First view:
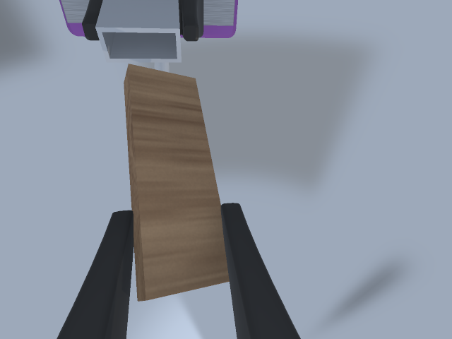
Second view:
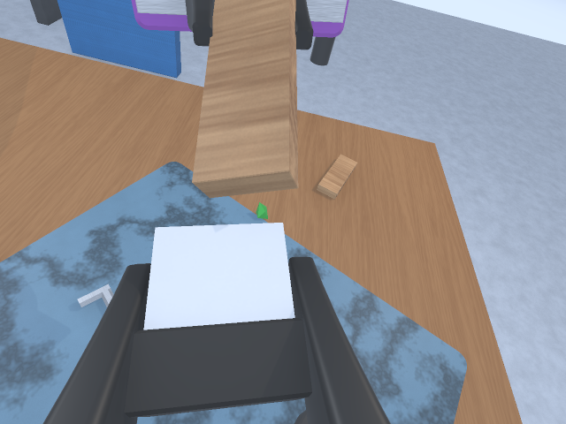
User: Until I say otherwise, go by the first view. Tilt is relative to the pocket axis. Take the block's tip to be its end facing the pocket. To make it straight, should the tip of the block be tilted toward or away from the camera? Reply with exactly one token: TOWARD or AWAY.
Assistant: AWAY

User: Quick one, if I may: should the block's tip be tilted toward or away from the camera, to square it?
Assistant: Away

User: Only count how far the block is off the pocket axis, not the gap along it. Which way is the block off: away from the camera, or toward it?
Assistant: away

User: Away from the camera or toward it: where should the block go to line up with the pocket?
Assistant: Toward it

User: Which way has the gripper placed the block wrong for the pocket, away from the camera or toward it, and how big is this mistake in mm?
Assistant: Away from the camera, 6.5 mm.

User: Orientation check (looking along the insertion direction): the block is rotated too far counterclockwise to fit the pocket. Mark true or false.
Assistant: False

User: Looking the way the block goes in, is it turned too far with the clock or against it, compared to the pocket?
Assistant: With it

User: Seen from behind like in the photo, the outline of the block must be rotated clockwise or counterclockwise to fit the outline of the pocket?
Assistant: counterclockwise

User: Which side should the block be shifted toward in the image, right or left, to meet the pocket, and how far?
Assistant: Left, 8.7 mm

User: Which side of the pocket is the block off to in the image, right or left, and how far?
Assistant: Right, 8.7 mm

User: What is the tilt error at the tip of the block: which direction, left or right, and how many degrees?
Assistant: Left, 7.1°

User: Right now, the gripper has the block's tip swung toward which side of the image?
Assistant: Left

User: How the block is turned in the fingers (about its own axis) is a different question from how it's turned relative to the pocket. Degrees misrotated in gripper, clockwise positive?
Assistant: +22.3°

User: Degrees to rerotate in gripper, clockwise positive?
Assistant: -22.3°

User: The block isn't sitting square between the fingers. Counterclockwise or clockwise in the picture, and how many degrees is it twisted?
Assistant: Clockwise, 22.3°
